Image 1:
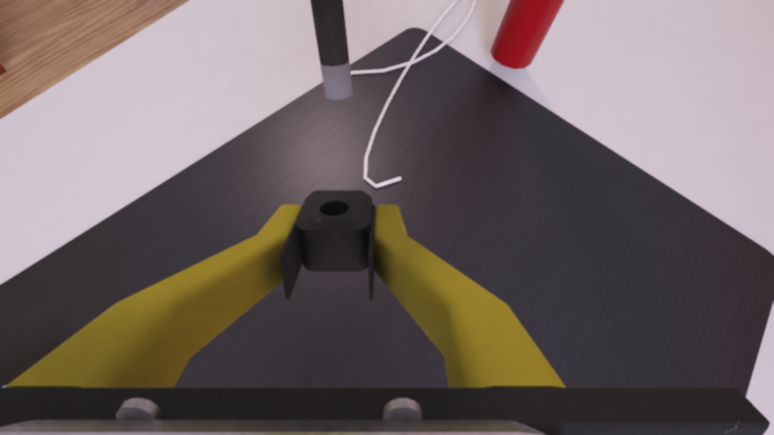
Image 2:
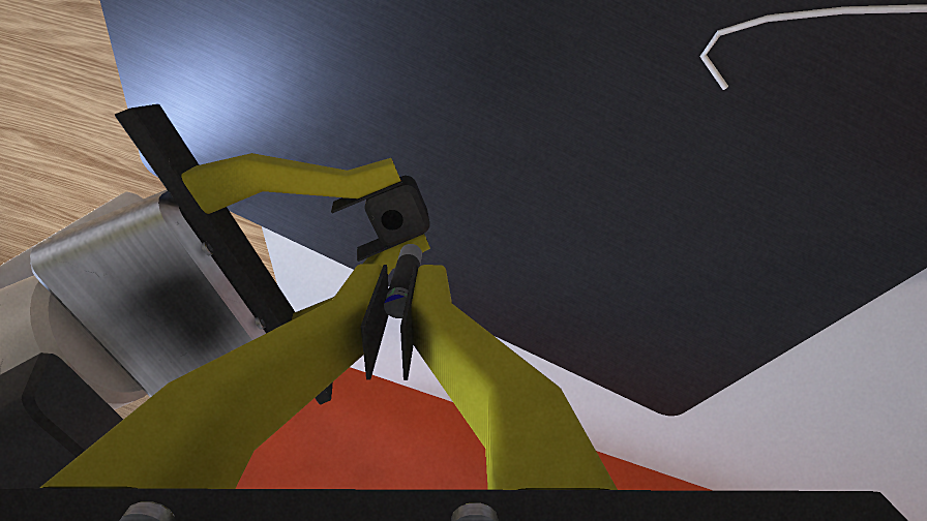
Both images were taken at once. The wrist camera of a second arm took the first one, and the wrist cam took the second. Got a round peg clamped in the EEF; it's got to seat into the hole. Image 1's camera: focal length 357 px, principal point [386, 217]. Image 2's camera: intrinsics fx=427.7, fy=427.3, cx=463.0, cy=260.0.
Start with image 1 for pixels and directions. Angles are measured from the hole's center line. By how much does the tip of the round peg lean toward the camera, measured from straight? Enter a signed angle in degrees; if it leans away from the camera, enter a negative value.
-6°
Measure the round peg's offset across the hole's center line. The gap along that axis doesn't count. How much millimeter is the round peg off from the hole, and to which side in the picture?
4 mm to the right
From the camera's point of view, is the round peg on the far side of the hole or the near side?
The far side
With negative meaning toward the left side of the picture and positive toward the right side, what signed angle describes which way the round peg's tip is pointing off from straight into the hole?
+4°
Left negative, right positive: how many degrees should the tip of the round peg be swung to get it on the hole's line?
-4°
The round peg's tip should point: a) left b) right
a
